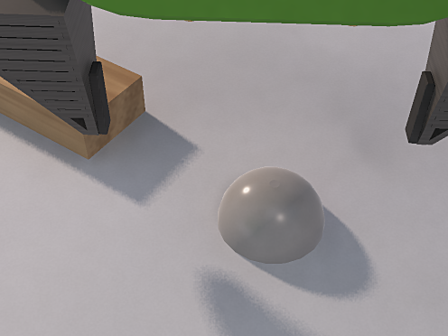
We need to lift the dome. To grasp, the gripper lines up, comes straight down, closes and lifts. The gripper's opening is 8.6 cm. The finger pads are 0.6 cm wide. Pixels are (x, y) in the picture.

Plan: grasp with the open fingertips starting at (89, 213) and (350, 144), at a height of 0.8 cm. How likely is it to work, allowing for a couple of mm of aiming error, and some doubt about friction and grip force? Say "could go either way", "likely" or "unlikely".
unlikely
